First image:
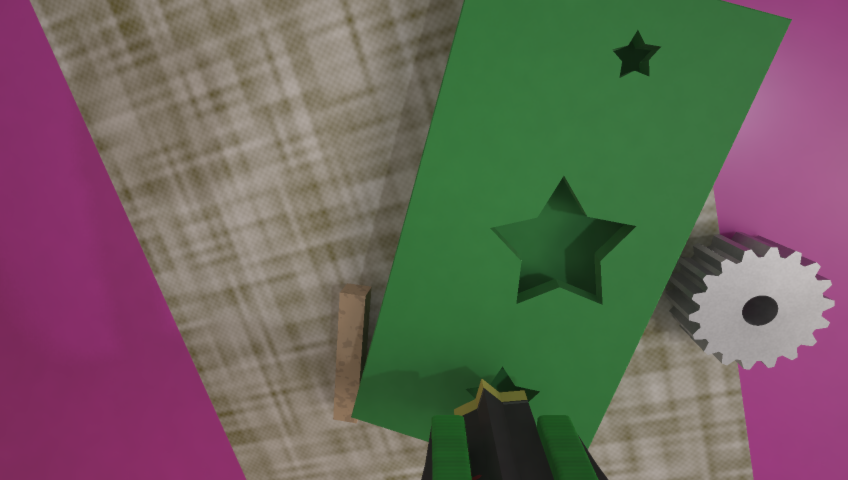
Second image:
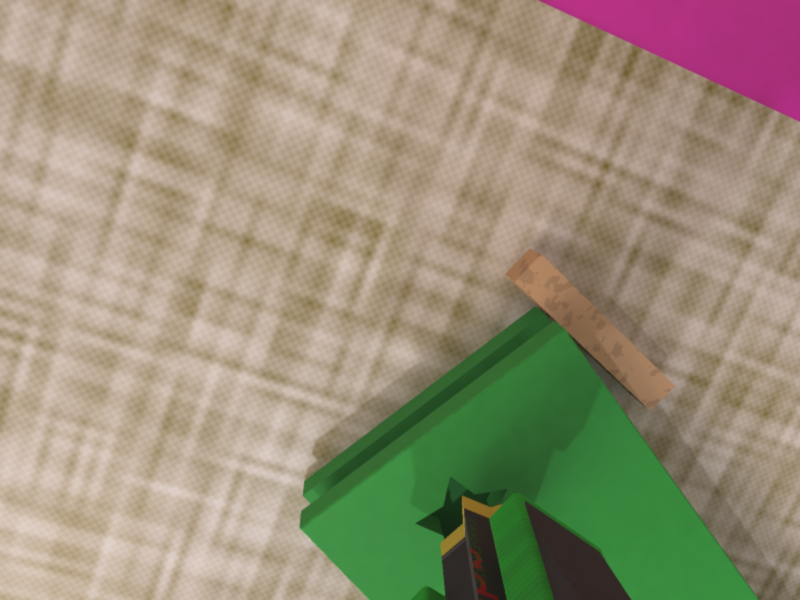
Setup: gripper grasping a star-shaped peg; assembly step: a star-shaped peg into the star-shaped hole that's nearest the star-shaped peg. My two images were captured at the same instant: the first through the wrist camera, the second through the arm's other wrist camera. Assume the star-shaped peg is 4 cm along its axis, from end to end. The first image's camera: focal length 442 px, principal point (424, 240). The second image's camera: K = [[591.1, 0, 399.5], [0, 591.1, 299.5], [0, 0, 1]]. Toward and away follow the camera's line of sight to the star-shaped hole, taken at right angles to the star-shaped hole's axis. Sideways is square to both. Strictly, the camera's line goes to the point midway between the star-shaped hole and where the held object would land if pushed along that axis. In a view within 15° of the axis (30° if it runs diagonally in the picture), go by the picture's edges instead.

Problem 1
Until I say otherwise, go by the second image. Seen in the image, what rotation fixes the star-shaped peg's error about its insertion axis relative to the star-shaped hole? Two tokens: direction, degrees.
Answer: clockwise 15
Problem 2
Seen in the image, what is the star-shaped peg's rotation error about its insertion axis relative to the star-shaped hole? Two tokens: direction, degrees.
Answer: anticlockwise 15
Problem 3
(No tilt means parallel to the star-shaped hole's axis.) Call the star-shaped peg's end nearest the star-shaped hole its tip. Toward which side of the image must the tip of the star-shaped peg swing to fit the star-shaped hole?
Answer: Left
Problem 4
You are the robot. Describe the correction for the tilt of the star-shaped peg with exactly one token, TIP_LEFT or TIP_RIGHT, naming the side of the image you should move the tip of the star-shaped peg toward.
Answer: TIP_LEFT
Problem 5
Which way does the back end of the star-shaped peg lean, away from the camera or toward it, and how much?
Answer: Away from the camera, 2 degrees.
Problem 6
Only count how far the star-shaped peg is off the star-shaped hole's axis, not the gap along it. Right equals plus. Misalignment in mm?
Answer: 4.3 mm
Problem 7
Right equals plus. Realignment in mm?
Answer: -4.3 mm
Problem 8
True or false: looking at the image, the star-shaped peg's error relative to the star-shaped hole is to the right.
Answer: True
